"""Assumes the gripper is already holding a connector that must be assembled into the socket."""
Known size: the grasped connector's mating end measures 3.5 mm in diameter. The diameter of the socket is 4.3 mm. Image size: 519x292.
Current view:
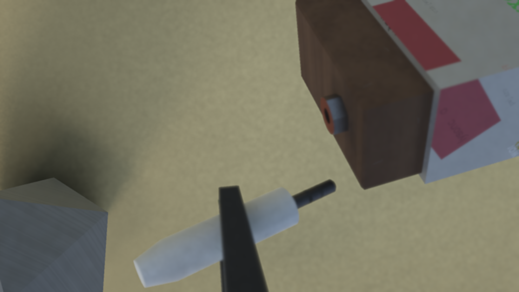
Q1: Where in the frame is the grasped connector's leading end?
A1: [333, 184]
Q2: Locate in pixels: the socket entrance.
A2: [327, 115]
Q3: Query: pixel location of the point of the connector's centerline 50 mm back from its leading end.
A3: [151, 268]
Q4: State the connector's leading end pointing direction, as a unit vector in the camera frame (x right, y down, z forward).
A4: [0.86, -0.34, 0.38]
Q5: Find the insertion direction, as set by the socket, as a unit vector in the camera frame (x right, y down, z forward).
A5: [0.96, -0.27, 0.09]
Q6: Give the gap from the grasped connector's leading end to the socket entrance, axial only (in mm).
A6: 3.1 mm
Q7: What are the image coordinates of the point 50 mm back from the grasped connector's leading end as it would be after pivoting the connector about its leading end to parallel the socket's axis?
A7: [143, 240]
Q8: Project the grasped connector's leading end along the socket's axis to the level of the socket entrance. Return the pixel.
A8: [344, 181]
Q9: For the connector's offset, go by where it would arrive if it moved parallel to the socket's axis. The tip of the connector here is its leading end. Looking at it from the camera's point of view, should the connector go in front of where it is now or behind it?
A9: front
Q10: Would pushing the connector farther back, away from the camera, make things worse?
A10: Yes
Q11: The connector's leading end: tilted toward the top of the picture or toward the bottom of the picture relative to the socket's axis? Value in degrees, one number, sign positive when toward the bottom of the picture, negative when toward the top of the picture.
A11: -6
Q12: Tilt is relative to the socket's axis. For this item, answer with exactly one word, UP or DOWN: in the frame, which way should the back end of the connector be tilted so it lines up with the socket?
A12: UP
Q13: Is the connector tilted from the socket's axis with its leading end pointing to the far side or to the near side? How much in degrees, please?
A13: far side, 17°
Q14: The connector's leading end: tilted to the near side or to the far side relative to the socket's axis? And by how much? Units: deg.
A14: far side, 17°
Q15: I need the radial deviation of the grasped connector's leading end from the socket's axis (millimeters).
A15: 17.5 mm
